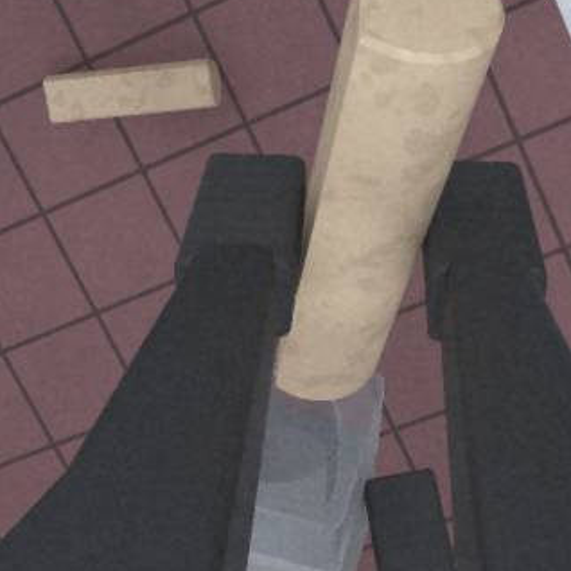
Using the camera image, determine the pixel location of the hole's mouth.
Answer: (277, 424)
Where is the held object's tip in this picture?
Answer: (315, 345)
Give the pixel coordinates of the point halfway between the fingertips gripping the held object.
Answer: (363, 190)
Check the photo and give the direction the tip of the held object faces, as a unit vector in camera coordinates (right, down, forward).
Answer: [-0.19, 0.64, 0.74]
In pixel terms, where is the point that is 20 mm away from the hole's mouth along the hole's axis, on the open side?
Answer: (275, 330)
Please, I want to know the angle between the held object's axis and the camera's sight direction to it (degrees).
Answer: 33
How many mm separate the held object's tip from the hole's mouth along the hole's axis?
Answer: 22.2 mm
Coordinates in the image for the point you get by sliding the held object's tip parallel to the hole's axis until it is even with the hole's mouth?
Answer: (312, 450)
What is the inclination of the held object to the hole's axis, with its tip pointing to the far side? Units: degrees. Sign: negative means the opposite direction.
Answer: 4
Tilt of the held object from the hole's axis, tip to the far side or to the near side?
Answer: far side
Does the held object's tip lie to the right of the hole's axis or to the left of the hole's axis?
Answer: right
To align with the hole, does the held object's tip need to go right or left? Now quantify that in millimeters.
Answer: 4.5 mm left
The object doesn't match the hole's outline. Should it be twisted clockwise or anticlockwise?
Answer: clockwise
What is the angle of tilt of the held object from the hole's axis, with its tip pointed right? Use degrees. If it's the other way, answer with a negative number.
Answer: -7
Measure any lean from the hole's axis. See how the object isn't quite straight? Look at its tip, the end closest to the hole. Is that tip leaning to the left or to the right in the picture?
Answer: Left
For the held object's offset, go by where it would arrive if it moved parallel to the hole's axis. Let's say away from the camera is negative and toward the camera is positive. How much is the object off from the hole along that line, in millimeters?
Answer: +3.8 mm
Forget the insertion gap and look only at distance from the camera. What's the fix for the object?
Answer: Move it away from the camera.
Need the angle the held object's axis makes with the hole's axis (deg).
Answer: 9
